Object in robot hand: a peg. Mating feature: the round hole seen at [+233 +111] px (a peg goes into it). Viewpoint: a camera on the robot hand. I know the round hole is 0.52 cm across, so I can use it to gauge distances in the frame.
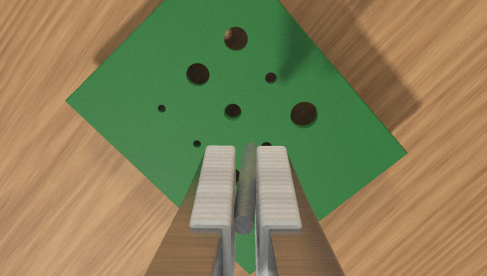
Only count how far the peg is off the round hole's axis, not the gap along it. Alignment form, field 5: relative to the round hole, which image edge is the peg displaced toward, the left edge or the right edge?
Right edge
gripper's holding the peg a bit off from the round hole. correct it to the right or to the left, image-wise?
to the left
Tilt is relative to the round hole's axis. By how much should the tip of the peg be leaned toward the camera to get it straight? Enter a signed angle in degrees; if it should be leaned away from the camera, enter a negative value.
-4.8°
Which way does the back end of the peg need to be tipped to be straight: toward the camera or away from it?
The back end needs to be tipped toward the camera.
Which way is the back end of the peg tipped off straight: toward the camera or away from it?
The back end is tipped away from the camera.
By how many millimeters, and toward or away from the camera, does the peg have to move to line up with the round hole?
6.3 mm toward the camera.
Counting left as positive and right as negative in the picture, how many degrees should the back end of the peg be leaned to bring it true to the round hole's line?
-3.0°
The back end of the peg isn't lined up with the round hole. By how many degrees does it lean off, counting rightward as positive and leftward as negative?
-3.0°
